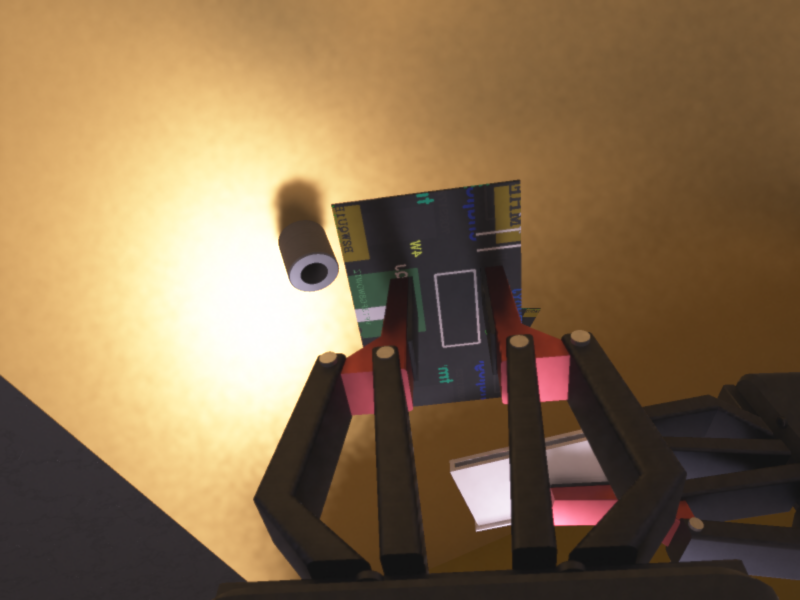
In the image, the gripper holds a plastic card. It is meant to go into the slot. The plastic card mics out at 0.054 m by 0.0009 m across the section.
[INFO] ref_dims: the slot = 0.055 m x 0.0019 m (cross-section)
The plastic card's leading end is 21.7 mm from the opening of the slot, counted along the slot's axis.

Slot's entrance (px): x=525, y=448
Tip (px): x=449, y=402
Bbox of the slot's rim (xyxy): [455, 429, 600, 467]
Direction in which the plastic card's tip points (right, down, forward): [0.13, 0.80, 0.59]
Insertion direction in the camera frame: [0.37, 0.77, 0.52]
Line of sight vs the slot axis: 41°
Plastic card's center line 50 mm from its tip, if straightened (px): x=399, y=298
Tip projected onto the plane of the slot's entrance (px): x=467, y=440
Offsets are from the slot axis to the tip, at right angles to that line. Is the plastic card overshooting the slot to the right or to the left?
left
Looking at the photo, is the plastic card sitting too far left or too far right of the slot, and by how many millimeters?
Too far left, 19 mm
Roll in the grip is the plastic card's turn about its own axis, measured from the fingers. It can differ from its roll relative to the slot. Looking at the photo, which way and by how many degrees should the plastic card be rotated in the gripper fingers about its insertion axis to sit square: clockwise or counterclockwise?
clockwise, 2°
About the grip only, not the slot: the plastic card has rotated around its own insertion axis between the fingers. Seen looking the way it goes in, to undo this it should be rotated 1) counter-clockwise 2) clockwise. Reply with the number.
2
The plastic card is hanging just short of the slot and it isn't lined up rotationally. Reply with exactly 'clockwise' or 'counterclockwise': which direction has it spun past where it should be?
counterclockwise
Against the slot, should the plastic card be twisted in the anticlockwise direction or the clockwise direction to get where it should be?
clockwise
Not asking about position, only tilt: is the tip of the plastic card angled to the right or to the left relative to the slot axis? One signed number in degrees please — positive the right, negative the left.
-14
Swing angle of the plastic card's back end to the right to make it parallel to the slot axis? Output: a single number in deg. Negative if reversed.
-14
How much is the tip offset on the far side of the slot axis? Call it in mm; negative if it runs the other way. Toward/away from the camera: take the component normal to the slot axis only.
+15
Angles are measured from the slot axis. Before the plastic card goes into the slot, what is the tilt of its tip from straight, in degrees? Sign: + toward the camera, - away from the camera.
-5°
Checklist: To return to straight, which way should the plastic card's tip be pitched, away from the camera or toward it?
The tip should be pitched 5° toward the camera.
